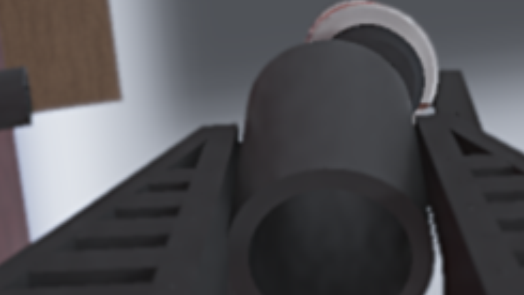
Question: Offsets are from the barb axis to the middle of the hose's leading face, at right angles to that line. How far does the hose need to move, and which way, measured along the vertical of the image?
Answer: 3 mm toward the top
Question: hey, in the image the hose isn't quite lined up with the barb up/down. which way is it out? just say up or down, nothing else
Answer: down
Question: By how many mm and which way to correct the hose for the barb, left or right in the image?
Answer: 7 mm right
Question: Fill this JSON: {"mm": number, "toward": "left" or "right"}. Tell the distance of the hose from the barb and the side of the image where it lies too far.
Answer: {"mm": 7, "toward": "left"}
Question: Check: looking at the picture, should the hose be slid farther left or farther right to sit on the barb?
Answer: Farther right
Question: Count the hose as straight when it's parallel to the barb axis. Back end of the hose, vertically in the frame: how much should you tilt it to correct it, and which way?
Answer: 21°, up
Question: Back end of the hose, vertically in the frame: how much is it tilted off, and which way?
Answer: 21°, down
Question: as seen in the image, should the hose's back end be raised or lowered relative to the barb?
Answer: it should be raised.
